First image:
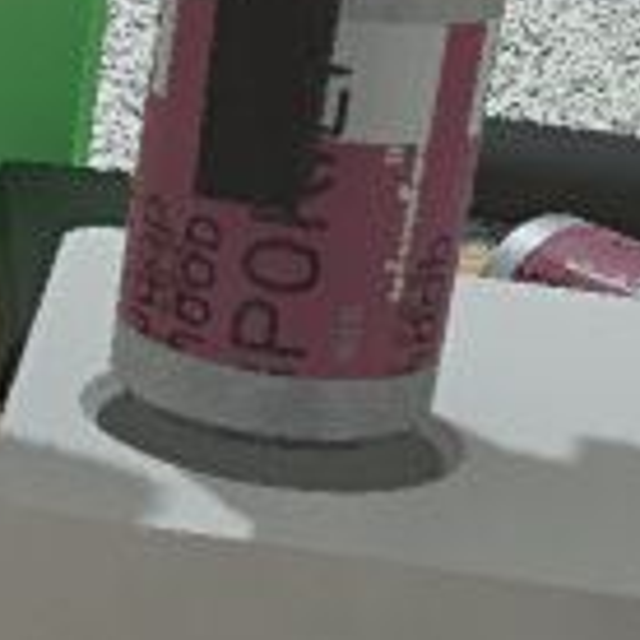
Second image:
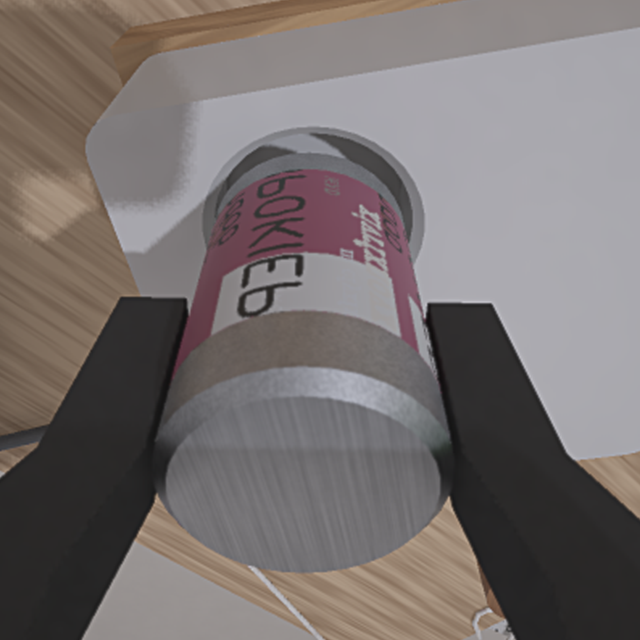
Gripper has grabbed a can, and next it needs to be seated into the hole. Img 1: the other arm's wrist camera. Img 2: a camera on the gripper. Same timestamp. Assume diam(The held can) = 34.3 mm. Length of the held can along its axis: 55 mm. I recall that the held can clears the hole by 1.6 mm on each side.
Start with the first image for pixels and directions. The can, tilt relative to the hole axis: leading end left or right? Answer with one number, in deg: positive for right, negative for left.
0
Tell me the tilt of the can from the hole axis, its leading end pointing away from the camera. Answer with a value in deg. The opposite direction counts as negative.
0
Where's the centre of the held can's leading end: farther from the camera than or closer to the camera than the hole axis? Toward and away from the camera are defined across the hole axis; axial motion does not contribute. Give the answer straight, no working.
Closer
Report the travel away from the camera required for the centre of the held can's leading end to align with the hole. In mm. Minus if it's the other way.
0.6
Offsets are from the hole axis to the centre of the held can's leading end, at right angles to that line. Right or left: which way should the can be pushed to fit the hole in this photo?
It should be pushed to the right.
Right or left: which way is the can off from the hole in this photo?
It's off to the left.
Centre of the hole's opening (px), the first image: (272, 421)
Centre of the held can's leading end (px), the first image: (267, 400)
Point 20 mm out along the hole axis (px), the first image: (300, 241)
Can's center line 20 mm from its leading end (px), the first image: (295, 219)
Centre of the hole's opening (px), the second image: (313, 231)
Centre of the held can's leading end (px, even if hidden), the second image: (309, 234)
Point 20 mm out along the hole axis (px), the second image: (313, 295)
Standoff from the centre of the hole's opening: 2.5 mm
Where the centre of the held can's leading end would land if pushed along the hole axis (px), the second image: (309, 227)
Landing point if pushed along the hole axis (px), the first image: (263, 422)
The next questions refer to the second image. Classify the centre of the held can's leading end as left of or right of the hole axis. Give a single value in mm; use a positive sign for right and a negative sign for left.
-0.8
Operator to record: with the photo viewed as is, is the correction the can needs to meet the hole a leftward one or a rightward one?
Rightward
